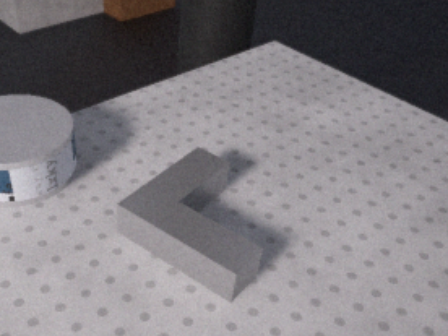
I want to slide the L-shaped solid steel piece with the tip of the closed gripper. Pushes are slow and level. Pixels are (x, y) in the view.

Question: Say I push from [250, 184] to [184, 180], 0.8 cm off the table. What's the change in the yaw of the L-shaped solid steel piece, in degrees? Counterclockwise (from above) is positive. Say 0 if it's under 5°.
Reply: 28
